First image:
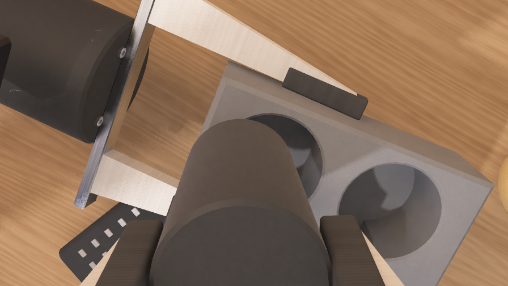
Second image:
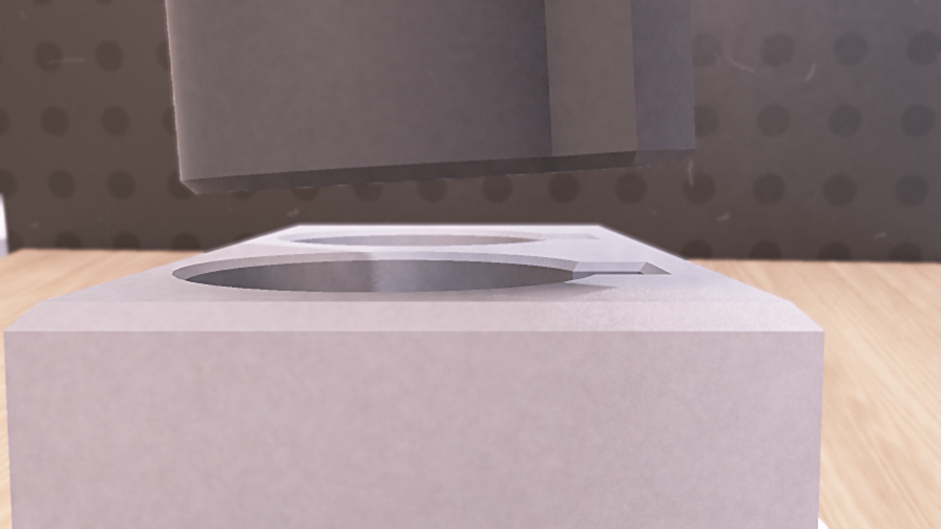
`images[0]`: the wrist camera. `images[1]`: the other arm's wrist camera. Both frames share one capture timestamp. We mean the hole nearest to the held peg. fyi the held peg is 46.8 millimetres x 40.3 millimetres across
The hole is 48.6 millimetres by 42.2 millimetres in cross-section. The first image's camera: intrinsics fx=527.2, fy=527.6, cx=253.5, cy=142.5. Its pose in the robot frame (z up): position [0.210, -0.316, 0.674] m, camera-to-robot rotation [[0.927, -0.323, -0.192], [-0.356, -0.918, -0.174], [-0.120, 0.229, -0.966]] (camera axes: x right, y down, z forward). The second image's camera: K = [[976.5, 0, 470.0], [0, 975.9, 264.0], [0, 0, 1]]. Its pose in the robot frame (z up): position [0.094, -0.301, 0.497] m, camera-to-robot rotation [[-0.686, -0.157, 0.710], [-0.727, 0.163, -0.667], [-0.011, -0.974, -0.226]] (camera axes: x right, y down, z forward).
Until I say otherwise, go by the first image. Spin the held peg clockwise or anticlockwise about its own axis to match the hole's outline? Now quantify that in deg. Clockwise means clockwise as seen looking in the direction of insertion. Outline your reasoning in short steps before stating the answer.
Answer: Across its leading end, its midline runs from [190, 200] to [290, 140]
Matched to the hole, that would run from [218, 221] to [262, 116]
So it's rolled about 36° clockwise
So: anticlockwise, 36°

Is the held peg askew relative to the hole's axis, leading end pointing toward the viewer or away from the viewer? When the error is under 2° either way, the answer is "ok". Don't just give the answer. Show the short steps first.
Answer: If it were straight, the held peg would be seen about 20° from end-on
It's seen about 17° from end-on
Its back end leans 20 - 17 = 3° toward the viewer, so its leading end points away from the viewer
So: away

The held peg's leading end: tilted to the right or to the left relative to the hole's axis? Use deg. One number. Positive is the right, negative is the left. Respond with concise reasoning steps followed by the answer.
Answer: Leading end at [240, 170]
50 mm back along its center line: [240, 221]
If it were straight, that would be at [236, 229]
The difference has a component of 4.9 px to the right
At about 3.49 px/mm, that's 4.9 / 3.49 = 1.4 mm
Its back end leans asin(1.4 / 50) = 2° that way, so its leading end points to the left
So: -2

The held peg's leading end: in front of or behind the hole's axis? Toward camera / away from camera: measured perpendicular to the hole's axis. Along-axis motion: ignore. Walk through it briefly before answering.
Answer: The first image: leading end at [240, 170], hole at [269, 167]
The second image: leading end at [405, 181], hole at [389, 267]
Let g be the gap along the axis, d the offset away from the first image's camera, and s the offset to the right in the first image
s ≈ -11.5 mm
In the first image it looks 0.2 mm out along the axis: 0.34 g + 0.94 d + 0.08 s = 0.2
In the second image it looks 8.0 mm out along the axis: 1.0 g + 0.03 d + 0.09 s = 8.0
Solving: g = 9.1 mm, d = -2.1 mm
So: in front
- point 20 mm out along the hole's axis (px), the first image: [271, 185]
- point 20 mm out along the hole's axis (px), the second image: [388, 76]
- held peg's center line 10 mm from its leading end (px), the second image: [398, 73]
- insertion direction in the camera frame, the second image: [0.00, 1.00, 0.09]
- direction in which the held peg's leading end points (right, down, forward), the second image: [0.06, 0.99, 0.09]
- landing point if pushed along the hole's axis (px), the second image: [406, 278]
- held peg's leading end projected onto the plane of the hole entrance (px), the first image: [240, 162]
